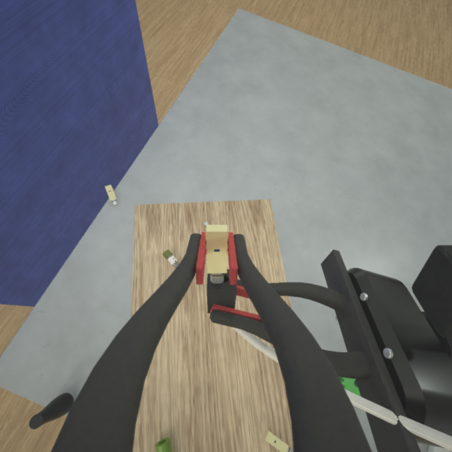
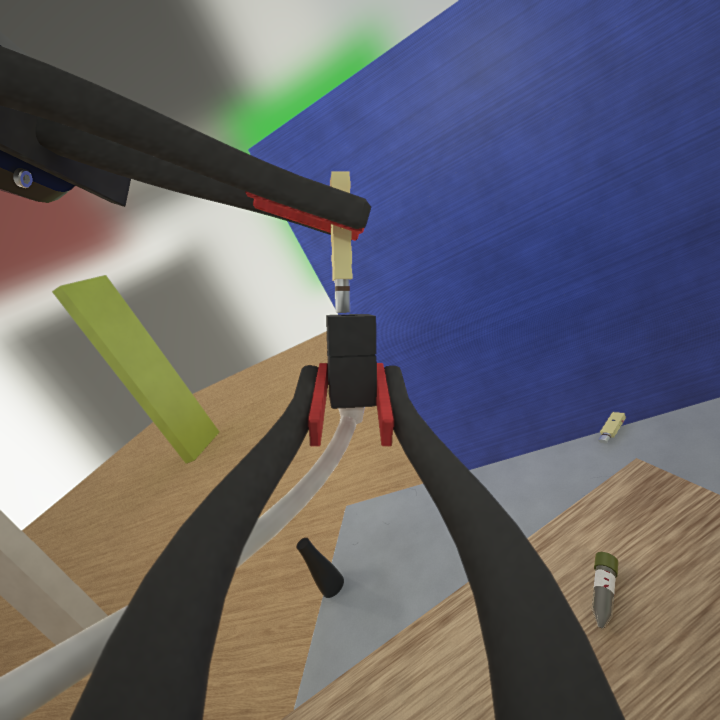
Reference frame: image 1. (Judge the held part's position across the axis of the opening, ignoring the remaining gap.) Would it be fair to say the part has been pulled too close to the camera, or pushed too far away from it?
pulled

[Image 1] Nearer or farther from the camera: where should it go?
farther

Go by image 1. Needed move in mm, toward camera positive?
-2 mm

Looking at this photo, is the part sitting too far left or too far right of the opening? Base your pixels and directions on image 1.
It's sitting too far left.
